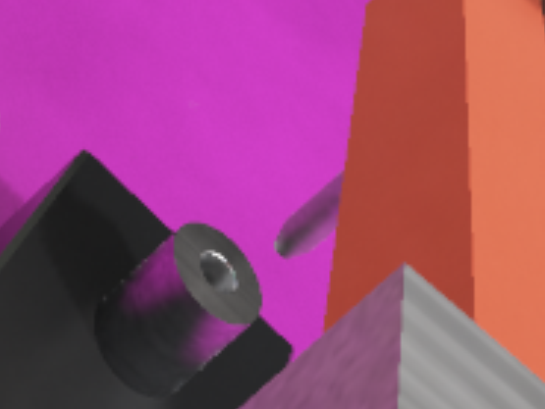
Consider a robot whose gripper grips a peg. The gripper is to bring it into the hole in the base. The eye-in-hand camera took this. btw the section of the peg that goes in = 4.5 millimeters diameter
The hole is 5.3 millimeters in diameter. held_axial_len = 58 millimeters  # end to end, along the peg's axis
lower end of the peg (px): (281, 250)
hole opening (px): (218, 272)
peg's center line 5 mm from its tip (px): (313, 221)
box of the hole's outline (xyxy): [200, 252, 235, 292]
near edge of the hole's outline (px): (208, 281)
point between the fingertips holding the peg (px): (504, 36)
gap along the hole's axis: 8.1 mm
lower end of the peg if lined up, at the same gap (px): (267, 228)
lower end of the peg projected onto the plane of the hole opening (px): (232, 294)
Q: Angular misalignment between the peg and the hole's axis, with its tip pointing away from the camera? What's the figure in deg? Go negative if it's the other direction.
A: -3.7
